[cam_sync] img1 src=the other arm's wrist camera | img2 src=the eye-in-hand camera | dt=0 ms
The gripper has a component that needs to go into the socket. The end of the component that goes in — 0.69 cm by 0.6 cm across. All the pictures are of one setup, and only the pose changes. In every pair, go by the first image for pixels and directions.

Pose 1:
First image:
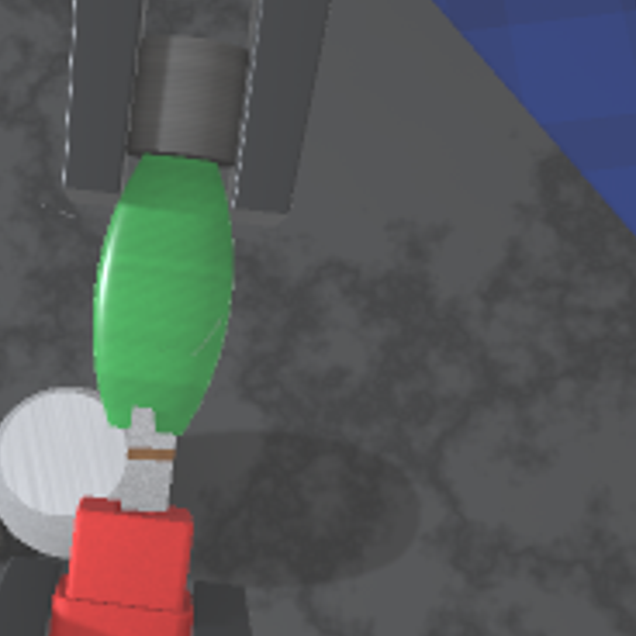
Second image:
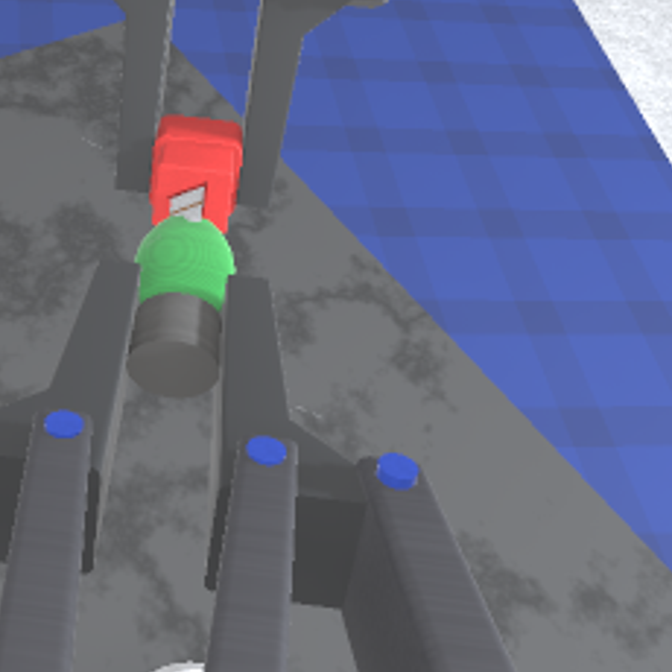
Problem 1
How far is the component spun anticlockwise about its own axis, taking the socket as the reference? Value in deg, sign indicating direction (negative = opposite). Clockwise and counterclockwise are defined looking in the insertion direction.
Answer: 0

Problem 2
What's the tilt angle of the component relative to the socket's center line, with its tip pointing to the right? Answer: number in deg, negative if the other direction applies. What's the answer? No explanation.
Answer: 0

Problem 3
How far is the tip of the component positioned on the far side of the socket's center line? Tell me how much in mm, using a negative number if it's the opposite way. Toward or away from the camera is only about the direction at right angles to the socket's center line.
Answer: 0.0

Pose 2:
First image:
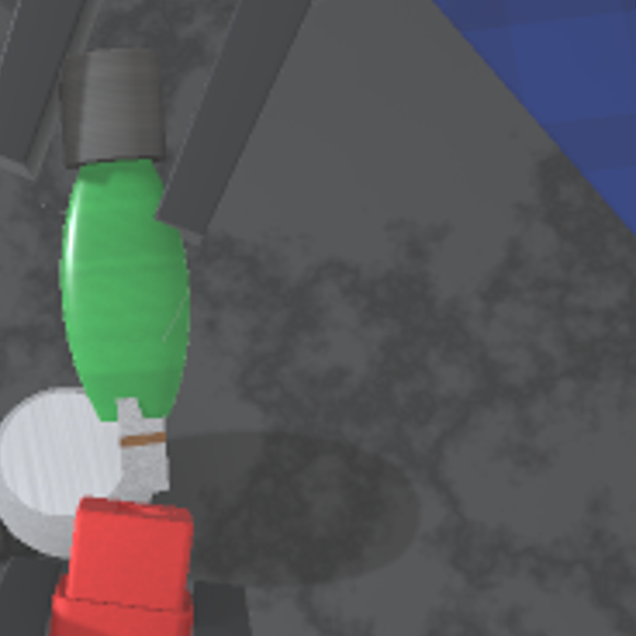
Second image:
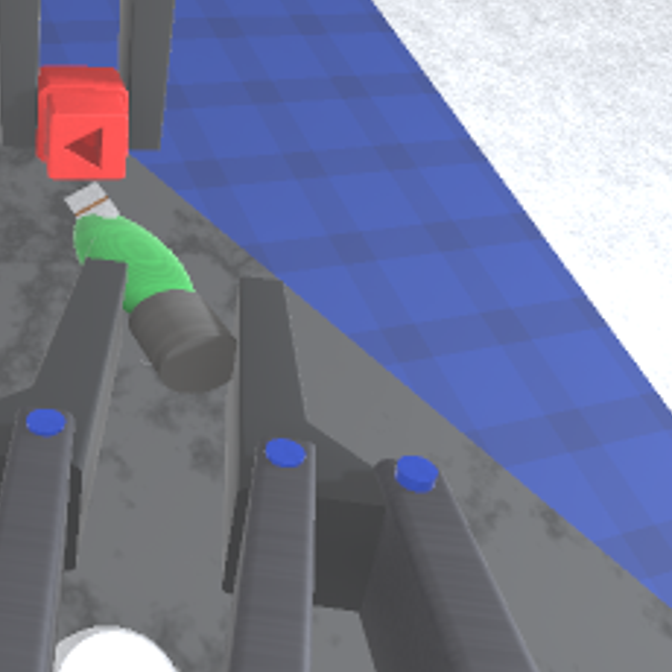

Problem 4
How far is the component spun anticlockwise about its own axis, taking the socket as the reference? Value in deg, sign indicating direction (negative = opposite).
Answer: -3

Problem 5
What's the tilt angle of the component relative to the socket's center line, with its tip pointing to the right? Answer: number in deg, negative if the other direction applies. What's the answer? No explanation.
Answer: +11

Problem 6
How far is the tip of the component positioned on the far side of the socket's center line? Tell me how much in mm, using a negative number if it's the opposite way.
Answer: +10.0

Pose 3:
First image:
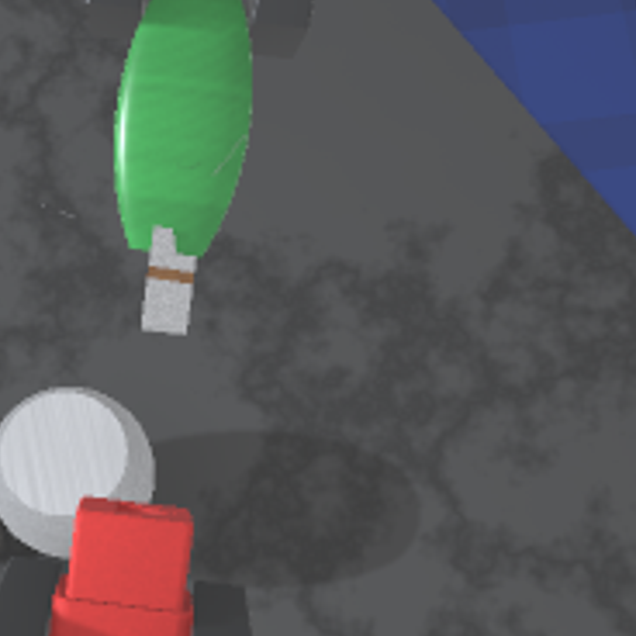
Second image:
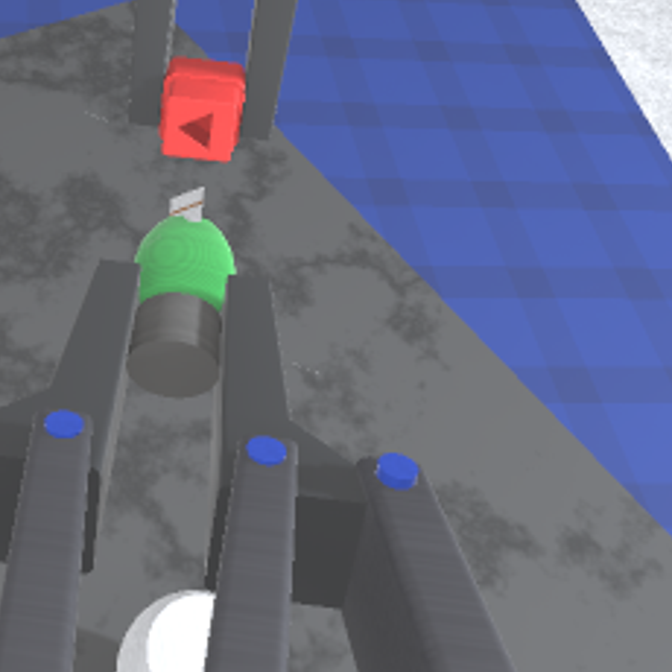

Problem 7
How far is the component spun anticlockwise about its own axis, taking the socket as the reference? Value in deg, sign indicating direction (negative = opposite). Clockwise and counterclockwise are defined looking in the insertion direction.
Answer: 0

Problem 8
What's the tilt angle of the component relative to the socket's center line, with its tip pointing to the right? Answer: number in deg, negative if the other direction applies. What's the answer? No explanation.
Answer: 0

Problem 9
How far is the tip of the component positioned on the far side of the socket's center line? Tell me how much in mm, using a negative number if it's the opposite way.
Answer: +5.7

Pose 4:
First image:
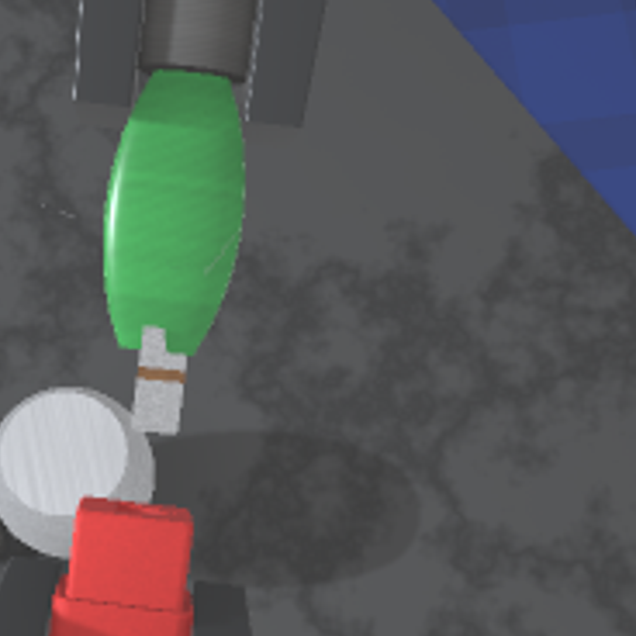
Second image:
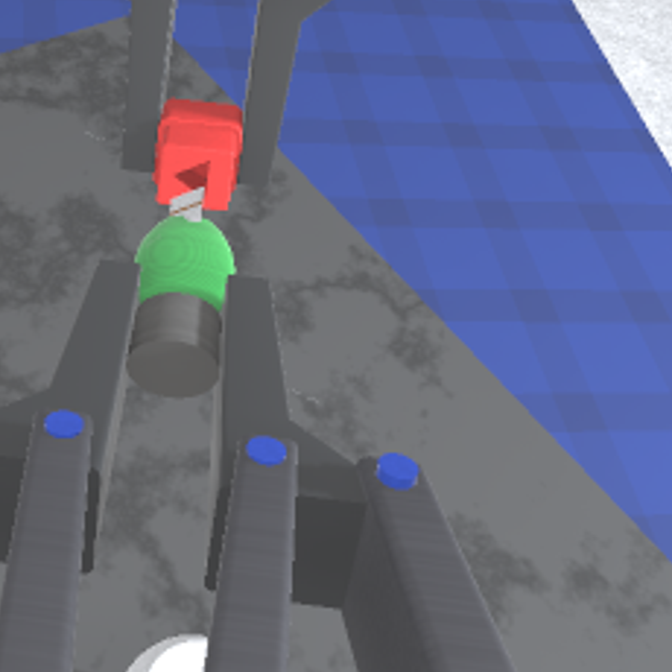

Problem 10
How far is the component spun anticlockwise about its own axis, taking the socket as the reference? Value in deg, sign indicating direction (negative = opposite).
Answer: 0

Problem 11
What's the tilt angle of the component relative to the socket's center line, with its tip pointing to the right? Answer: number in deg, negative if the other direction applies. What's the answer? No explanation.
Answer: 0

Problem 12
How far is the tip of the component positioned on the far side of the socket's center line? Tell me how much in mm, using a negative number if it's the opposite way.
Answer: +0.1

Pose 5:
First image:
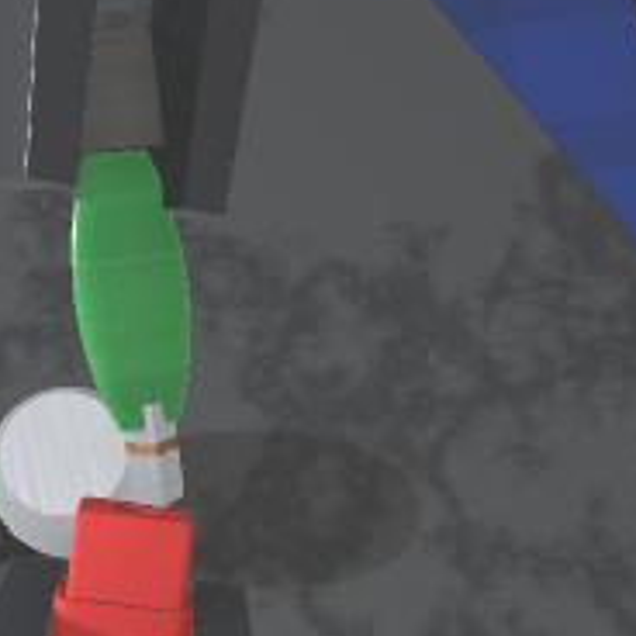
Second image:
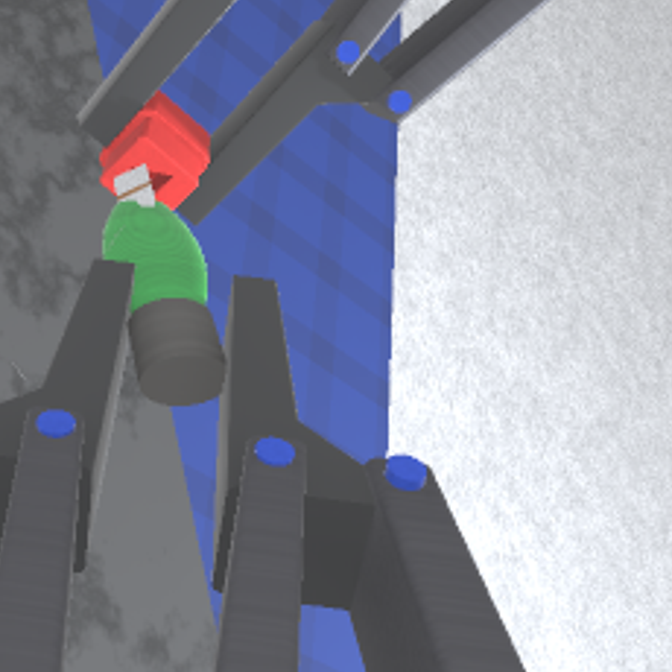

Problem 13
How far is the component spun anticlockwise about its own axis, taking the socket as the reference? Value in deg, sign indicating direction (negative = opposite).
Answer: +37

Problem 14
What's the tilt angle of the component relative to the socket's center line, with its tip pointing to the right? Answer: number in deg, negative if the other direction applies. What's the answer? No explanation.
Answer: +15

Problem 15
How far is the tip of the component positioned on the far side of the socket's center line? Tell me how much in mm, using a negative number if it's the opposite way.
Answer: +0.9
